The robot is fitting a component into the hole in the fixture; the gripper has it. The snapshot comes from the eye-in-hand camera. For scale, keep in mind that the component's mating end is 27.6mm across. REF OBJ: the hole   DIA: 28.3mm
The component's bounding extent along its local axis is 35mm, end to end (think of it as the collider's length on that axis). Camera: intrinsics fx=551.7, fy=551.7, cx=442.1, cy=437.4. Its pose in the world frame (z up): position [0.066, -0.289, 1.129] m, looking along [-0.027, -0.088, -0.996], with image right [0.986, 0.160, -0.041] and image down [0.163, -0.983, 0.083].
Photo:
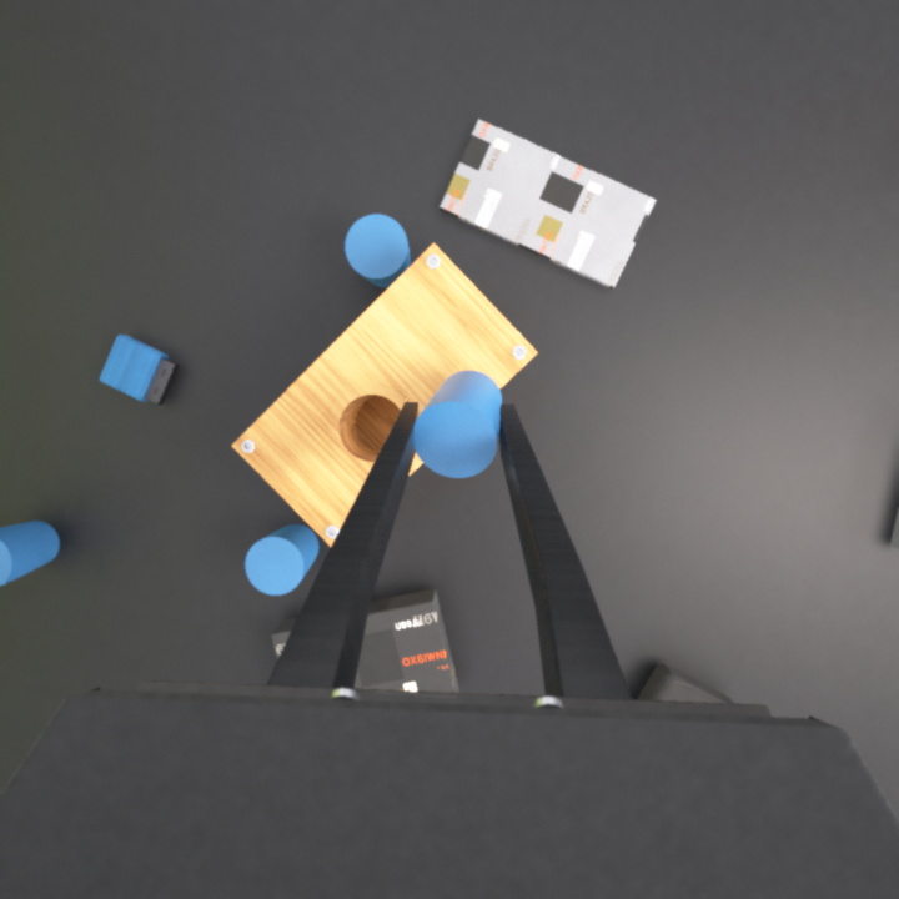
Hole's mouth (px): (372, 428)
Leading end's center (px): (470, 399)
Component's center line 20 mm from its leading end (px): (461, 421)
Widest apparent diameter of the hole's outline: 68 px
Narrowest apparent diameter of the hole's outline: 66 px
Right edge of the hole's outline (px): (405, 428)
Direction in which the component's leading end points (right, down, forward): [0.20, -0.46, 0.87]
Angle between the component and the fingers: 10°
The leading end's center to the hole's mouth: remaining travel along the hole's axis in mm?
Hard to tell from nearly end-on: roughly 0 to 16 mm. A look from the side would settle it.
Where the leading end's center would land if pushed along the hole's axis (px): (470, 399)
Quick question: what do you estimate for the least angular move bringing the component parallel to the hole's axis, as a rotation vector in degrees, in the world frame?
[-24, 6, 0]
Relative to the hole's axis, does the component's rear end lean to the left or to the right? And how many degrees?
9° left
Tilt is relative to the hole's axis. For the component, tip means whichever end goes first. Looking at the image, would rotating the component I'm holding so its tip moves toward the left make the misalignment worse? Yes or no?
No
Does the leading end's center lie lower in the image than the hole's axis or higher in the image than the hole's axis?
Higher
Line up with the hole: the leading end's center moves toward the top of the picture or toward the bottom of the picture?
Down
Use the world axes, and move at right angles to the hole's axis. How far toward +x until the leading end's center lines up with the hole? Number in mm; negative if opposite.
-38
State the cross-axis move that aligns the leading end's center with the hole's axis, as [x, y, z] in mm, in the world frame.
[-38.3, -18.4, 0.0]
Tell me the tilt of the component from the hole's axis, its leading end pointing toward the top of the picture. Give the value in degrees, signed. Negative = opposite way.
+23
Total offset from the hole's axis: 43 mm
